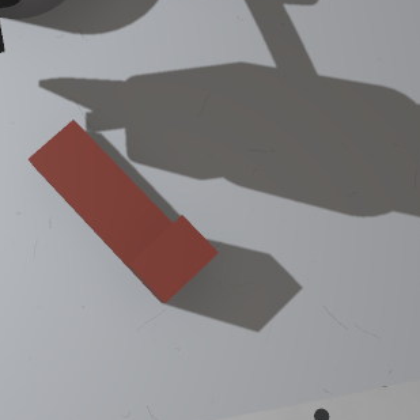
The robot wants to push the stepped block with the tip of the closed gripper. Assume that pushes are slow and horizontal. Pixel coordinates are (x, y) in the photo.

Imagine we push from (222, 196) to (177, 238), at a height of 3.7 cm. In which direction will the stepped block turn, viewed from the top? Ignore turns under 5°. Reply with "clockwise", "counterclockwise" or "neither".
clockwise
